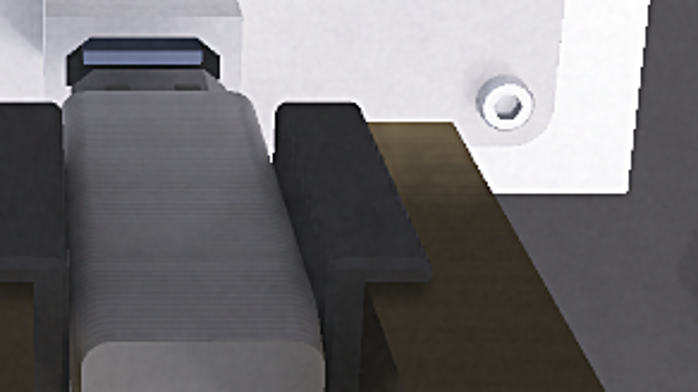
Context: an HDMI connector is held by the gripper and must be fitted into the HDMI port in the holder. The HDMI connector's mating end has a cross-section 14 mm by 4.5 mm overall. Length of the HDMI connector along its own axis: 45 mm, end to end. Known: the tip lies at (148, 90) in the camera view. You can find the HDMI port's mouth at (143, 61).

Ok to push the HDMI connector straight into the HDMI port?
Yes. It's lined up and straight, so push it straight in.

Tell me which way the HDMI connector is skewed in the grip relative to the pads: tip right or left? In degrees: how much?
0°
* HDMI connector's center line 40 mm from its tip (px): (193, 351)
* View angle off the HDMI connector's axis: 26°
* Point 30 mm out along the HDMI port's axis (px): (170, 225)
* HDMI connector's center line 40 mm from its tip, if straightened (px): (192, 351)
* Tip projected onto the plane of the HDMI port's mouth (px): (143, 60)
